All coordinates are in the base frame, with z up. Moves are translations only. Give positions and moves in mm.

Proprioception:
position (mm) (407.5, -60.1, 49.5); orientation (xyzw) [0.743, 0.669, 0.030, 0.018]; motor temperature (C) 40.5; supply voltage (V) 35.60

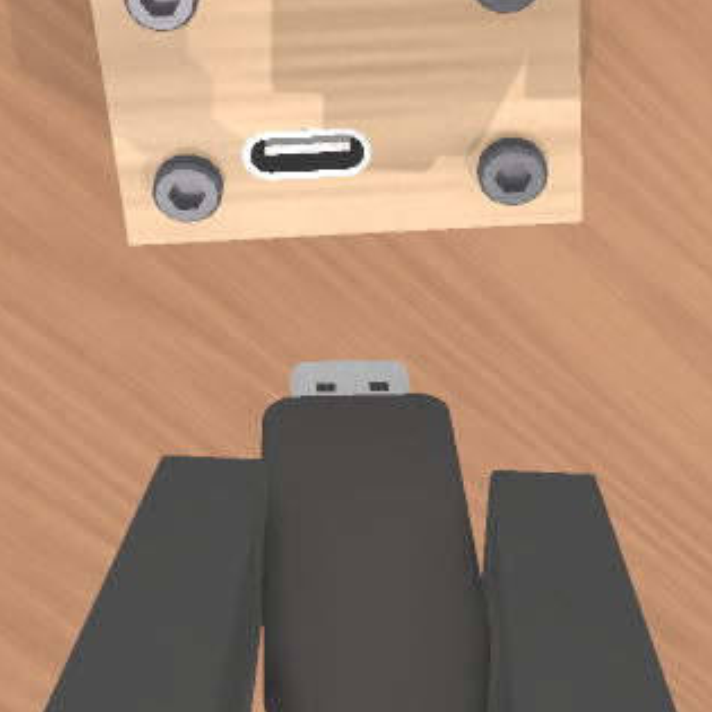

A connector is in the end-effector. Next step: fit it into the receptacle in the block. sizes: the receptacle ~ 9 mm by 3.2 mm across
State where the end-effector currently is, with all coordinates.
(407.5, -60.1, 49.5)
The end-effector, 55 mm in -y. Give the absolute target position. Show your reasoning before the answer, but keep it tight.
Now at (407.5, -60.1, 49.5)
Move by (0.0, -55.0, 0.0)
x: 407.5 + 0.0 = 407.5
y: -60.1 - 55.0 = -115.1
z: 49.5 + 0.0 = 49.5
Final answer: (407.5, -115.1, 49.5)
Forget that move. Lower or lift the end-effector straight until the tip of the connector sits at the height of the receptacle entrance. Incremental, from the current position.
(0.0, 0.0, -16.5)
